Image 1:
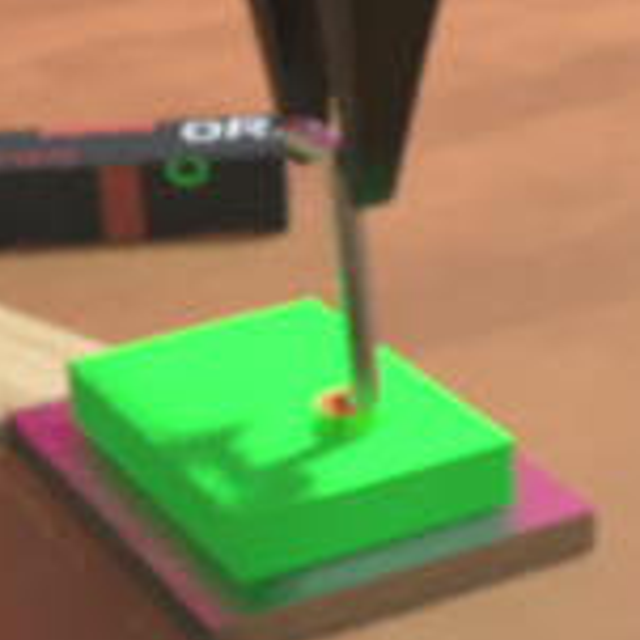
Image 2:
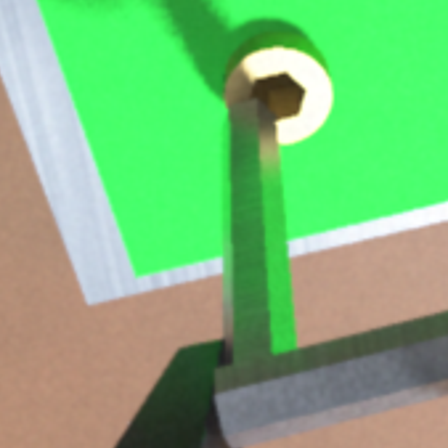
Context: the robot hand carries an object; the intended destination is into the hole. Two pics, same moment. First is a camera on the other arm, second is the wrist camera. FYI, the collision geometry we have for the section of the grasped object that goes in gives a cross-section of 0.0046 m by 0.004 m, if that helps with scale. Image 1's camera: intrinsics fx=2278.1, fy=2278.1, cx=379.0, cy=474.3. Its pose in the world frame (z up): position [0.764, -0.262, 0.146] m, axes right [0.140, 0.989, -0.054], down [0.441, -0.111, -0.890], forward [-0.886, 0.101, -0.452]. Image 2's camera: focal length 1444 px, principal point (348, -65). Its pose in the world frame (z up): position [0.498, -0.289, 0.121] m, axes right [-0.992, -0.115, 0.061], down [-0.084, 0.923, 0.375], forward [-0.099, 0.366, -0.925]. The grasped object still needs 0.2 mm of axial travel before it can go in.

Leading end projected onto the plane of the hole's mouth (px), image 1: (365, 406)
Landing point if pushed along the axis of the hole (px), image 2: (248, 120)
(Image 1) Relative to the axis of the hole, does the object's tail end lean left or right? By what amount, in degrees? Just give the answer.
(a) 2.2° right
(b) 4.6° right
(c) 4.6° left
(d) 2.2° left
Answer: d
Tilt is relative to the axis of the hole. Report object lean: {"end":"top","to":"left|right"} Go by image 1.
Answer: {"end":"top","to":"left"}
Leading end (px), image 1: (365, 404)
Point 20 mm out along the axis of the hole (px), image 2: (282, 240)
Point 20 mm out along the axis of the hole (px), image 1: (337, 260)
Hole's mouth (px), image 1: (346, 401)
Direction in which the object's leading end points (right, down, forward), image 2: [-0.09, -0.34, 0.94]
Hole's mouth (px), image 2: (277, 97)
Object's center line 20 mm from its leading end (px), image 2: (255, 259)
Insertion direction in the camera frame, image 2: [-0.06, -0.37, 0.93]
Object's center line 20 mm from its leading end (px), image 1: (350, 262)
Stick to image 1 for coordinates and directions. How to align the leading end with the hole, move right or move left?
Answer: Left
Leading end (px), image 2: (248, 121)
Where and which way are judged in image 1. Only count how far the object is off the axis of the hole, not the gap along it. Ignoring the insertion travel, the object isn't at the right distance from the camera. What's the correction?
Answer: Move it farther from the camera.
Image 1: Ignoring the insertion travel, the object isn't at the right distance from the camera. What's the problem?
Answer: It's too close to the camera.
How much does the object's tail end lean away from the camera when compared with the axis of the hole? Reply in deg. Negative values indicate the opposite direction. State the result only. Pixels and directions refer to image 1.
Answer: 1.1
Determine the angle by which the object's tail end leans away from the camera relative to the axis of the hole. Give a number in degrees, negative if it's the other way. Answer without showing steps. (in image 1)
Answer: 1.1
